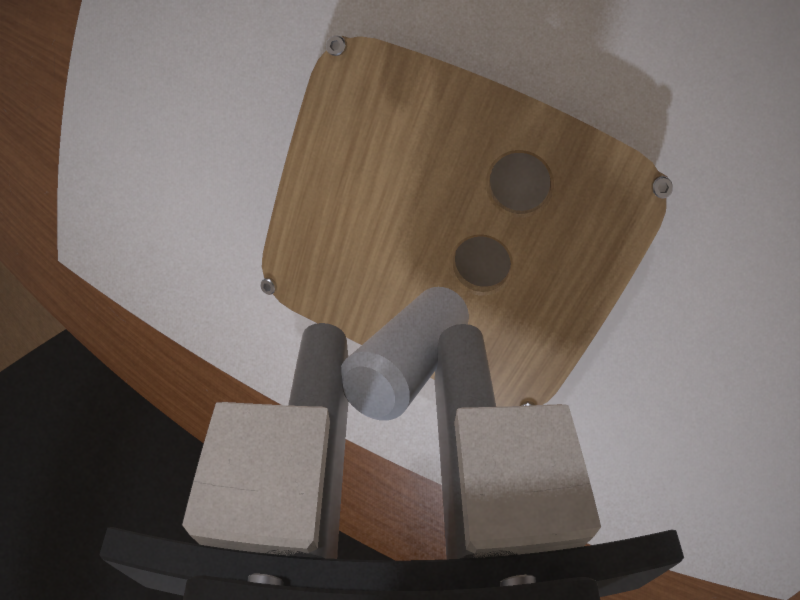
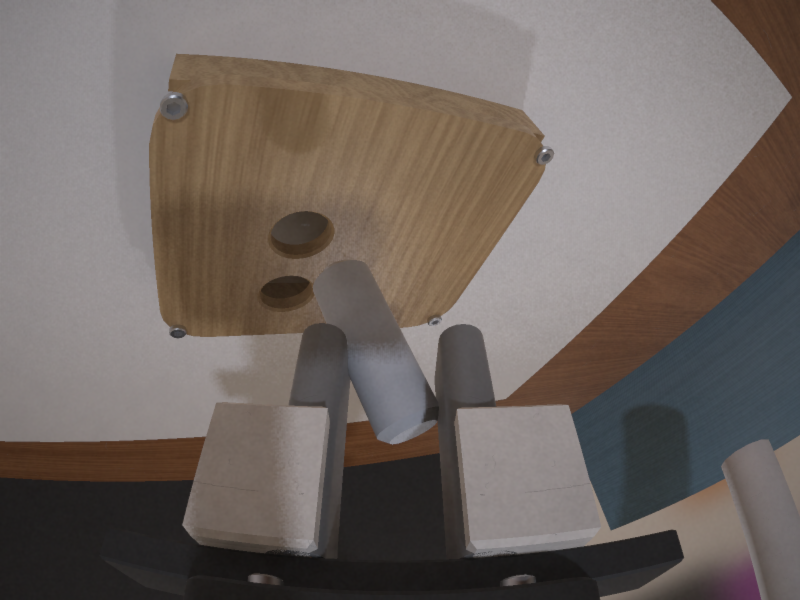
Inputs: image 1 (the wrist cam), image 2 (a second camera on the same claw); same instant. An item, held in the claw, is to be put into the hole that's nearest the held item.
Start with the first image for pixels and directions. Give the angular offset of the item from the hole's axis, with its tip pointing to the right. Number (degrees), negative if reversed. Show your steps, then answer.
Tip at (443, 311)
30 mm back along its center line: (397, 361)
If it were straight, that would be at (416, 373)
The difference has a component of 22.2 px to the left
At about 4.83 px/mm, that's 22.2 / 4.83 = 4.6 mm
Its rear end leans asin(4.6 / 30) = 9° that way, so its tip points to the right
Final answer: +9
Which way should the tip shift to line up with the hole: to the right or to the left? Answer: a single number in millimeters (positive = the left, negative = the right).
-5.3
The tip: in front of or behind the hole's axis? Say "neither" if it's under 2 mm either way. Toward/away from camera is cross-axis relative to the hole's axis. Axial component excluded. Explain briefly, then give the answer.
The first image: tip at (443, 311), hole at (481, 265)
The second image: tip at (338, 274), hole at (301, 236)
Let g be the gap along the axis, d the offset away from the first image's camera, and s the offset to the right in the first image
s ≈ -5.3 mm
In the first image it looks 14.4 mm out along the axis: 0.35 g + 0.93 d + 0.05 s = 14.4
In the second image it looks 11.1 mm out along the axis: 0.72 g - 0.67 d - 0.17 s = 11.1
Solving: g = 21.4 mm, d = 7.7 mm
Final answer: behind
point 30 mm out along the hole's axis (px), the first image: (467, 308)
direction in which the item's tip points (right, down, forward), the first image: [0.40, -0.33, 0.85]
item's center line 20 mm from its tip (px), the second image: (369, 341)
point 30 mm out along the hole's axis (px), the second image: (320, 323)
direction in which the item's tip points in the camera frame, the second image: [-0.42, -0.79, 0.46]
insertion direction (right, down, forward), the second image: [-0.28, -0.80, 0.54]
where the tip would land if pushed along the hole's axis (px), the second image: (323, 215)
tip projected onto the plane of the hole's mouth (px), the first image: (456, 281)
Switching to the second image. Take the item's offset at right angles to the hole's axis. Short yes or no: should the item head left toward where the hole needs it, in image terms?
Yes
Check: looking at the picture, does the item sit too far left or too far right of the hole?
Too far right
